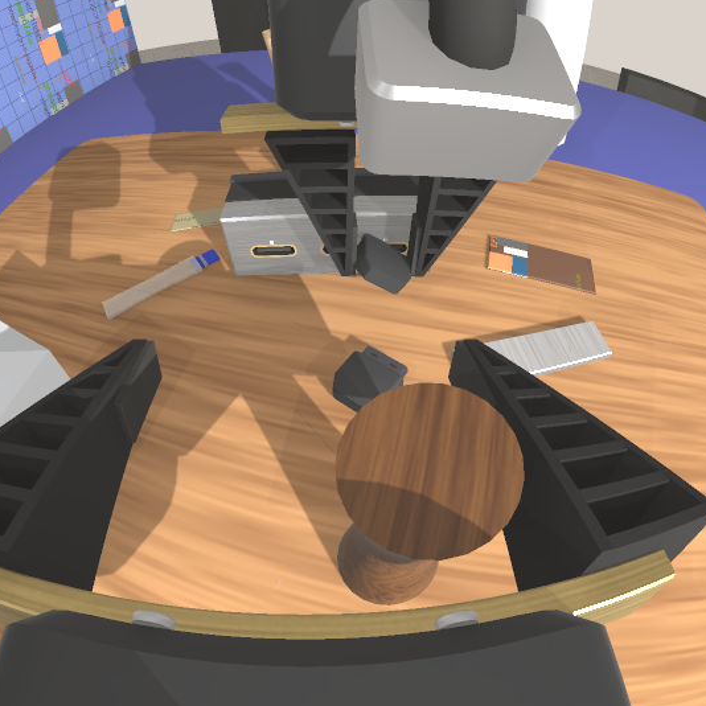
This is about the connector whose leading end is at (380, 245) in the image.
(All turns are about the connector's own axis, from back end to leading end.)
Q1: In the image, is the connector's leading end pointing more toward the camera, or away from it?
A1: Away

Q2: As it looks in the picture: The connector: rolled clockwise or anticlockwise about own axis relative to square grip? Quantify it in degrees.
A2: 30° clockwise

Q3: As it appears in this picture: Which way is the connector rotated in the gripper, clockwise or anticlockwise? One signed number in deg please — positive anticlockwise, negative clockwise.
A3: -30

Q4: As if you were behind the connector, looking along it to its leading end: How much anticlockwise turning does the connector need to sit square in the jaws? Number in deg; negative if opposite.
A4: 30

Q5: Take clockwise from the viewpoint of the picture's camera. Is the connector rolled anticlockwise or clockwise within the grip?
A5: Clockwise
